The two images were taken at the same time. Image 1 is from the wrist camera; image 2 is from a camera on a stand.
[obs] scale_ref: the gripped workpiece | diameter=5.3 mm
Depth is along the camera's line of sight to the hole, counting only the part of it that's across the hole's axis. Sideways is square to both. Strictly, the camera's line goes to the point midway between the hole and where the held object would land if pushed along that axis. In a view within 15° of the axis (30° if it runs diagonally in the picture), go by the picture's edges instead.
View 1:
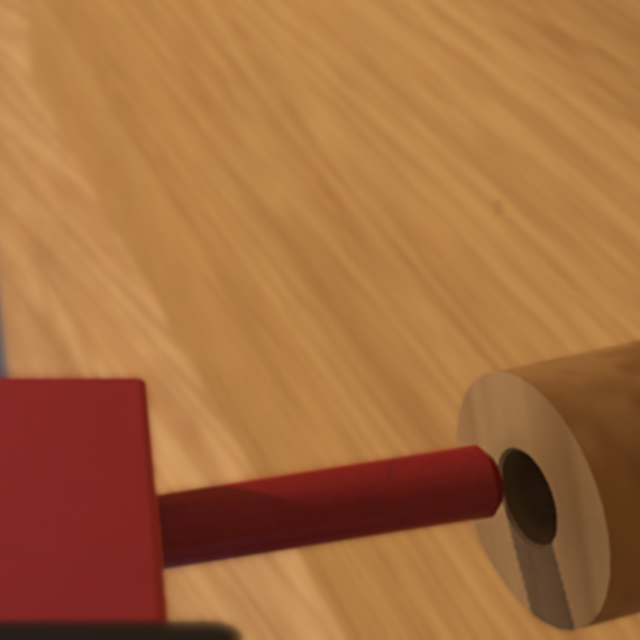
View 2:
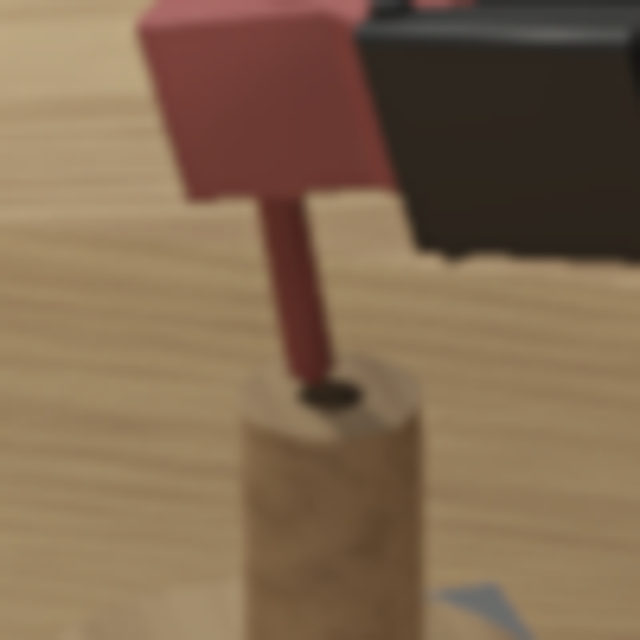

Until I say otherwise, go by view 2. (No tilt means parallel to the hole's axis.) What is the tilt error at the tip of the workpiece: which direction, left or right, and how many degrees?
Right, 8°
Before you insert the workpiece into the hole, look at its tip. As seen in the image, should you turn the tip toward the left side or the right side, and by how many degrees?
The left side, 8 degrees
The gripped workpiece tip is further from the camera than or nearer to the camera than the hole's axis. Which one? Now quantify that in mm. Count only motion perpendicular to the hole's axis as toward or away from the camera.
further, 1.0 mm
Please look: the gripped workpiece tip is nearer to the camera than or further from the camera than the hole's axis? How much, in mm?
further, 1.0 mm
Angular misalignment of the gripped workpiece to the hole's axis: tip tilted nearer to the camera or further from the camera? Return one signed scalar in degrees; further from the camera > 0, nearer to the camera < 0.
1
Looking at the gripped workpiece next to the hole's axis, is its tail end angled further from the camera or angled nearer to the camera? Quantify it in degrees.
nearer, 1°
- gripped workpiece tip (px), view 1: (492, 479)
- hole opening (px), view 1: (526, 498)
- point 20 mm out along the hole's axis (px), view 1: (271, 559)
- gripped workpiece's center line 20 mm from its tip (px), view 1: (227, 521)
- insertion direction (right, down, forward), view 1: [0.96, -0.16, 0.21]
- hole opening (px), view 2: (330, 394)
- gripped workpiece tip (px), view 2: (313, 375)
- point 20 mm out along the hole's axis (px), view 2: (327, 217)
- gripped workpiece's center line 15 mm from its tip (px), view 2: (289, 245)
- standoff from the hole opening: 1.7 mm
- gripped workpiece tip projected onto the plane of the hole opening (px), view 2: (313, 390)
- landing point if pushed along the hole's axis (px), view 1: (512, 474)
